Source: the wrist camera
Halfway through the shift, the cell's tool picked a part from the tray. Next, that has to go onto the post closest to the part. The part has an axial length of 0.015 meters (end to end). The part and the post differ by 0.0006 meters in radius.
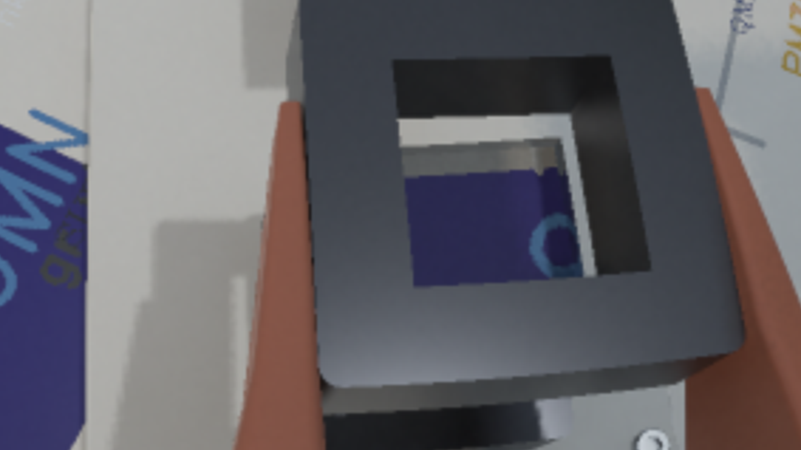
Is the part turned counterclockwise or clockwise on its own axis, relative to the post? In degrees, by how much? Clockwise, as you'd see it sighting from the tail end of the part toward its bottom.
1 degree clockwise
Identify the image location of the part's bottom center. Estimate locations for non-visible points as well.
x=484, y=215
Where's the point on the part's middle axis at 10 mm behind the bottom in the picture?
x=508, y=182
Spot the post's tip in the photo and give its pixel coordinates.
x=488, y=228
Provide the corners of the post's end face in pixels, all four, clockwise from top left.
x=397, y=155, x=553, y=146, x=578, y=301, x=414, y=316
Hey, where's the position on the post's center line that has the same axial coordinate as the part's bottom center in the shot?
x=498, y=215
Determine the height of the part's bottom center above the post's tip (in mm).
4.9
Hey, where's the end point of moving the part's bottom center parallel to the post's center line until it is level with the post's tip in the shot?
x=474, y=228
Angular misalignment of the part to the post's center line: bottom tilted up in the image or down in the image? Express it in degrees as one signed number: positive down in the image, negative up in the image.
2
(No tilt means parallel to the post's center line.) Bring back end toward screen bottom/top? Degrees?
Toward screen bottom, 2°
